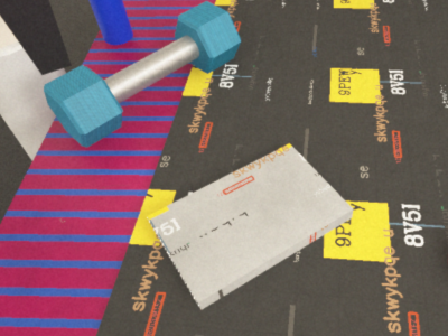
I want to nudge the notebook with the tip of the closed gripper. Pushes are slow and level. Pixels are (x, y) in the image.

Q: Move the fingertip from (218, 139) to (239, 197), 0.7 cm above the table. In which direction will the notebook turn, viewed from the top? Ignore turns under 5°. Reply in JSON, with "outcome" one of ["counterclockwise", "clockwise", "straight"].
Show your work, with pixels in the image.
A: In the image, it goes mostly down.
The center of mass is at (250, 217).
The push's line passes through the center of mass.
Pushing down, through the center of mass, slides it with almost no turn.
Answer: {"outcome": "straight"}
